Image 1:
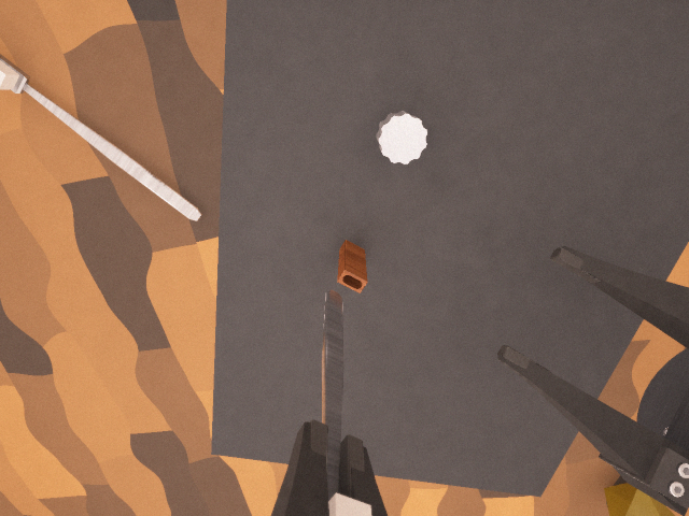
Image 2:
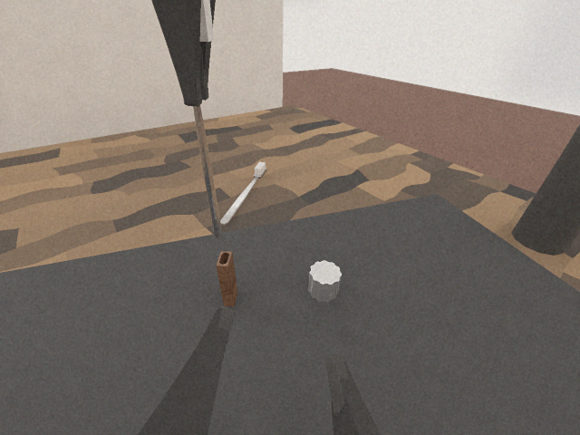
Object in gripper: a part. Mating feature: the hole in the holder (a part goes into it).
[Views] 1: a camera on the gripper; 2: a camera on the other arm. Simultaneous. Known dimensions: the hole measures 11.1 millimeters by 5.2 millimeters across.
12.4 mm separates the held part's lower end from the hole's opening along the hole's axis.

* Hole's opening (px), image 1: (352, 282)
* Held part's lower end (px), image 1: (334, 292)
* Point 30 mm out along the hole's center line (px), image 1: (352, 312)
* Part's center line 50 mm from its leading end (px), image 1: (332, 358)
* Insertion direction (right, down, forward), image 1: [0.02, -0.42, 0.91]
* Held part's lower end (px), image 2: (218, 236)
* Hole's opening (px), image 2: (224, 258)
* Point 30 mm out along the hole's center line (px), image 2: (218, 223)
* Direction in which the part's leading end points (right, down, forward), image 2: [-0.03, 0.79, 0.61]
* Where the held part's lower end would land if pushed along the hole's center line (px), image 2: (221, 249)
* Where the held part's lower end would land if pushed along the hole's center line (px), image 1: (335, 281)
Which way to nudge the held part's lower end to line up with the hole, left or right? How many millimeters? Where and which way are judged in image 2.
Right, 1 mm
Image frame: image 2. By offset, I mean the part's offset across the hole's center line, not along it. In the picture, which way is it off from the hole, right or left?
left
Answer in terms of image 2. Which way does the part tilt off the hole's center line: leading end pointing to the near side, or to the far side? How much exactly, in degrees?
Far side, 1.7°
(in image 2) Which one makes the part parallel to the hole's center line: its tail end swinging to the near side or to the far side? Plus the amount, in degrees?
Far side, 1.7°
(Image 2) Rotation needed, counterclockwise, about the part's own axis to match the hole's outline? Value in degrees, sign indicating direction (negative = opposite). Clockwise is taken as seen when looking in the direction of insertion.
0.0
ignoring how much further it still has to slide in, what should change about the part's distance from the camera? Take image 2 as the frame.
make it closer
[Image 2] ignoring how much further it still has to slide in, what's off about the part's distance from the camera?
it's too far
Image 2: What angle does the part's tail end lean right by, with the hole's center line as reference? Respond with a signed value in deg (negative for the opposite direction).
0.0
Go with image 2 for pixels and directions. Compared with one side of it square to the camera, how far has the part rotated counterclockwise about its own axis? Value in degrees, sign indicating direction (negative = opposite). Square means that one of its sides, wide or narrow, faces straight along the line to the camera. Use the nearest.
-19.8
